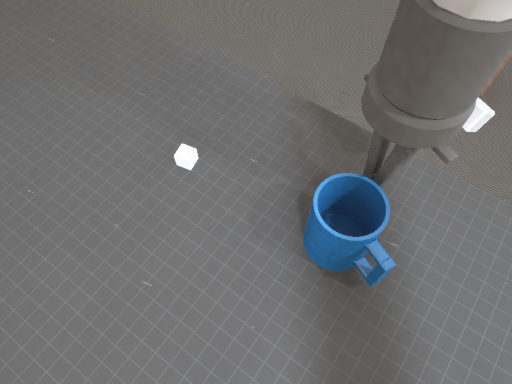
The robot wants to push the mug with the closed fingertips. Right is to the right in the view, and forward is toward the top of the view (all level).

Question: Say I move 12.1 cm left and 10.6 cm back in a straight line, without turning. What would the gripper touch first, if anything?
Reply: The mug
